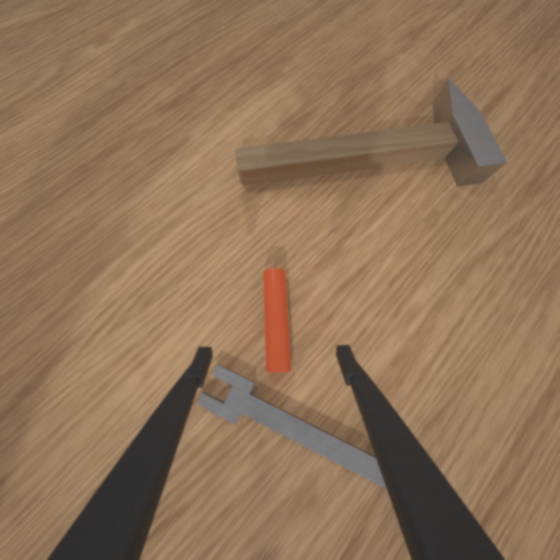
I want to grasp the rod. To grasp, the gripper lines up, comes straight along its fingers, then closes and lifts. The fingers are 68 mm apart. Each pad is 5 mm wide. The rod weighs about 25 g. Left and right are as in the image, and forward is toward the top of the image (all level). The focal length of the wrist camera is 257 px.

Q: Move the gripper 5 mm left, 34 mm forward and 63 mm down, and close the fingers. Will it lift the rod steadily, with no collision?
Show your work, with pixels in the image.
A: Open fingertips: [227, 311] and [310, 310]
Their height above the table: 18 mm
Way in: clear.
The fingers overlap it by 5 mm from their tips.
They meet a corner or a slope.
That's too steep for friction to hold.
Answer: No.
